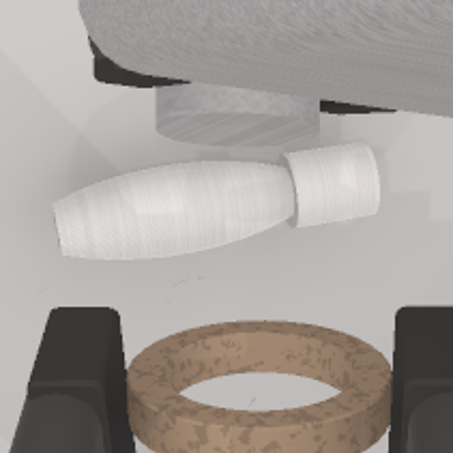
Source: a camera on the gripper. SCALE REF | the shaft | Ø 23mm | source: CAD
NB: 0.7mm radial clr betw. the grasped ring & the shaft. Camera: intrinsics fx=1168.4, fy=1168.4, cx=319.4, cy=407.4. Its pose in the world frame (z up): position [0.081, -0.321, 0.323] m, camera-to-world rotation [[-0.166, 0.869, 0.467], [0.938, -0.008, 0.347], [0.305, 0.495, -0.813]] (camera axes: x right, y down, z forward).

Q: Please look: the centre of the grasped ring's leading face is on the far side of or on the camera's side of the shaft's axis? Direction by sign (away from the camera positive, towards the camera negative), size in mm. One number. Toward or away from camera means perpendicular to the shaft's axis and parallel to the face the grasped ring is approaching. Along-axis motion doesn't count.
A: -17.8

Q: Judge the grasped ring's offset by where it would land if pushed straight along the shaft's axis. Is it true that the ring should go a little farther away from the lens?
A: Yes

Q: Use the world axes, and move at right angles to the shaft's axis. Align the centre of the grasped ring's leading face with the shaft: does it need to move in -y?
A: No

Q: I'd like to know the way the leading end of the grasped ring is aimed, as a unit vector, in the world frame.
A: [-0.99, -0.13, -0.09]

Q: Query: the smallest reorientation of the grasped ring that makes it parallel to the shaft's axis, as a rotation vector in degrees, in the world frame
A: [4, -23, -7]

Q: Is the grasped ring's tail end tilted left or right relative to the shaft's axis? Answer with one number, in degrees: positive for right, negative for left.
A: 1

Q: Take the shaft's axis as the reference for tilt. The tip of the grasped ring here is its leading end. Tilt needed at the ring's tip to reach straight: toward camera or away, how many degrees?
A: Away, 24°

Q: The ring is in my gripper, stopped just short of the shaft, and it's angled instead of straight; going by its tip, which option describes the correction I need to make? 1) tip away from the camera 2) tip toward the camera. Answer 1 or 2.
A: 1

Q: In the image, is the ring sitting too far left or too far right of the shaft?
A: Right

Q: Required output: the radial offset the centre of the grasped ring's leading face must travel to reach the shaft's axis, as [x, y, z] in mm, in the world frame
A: [8.4, 2.3, -15.7]

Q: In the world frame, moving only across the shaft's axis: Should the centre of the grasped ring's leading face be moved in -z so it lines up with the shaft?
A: Yes
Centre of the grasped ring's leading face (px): [260, 368]
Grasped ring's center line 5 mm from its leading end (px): [260, 404]
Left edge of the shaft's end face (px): [155, 129]
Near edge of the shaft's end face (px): [237, 112]
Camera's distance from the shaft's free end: 16.9 cm

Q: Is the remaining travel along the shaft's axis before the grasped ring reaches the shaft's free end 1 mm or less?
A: No
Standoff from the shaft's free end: 33.5 mm
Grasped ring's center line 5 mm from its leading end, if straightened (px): [260, 408]
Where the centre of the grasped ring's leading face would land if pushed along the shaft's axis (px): [260, 101]
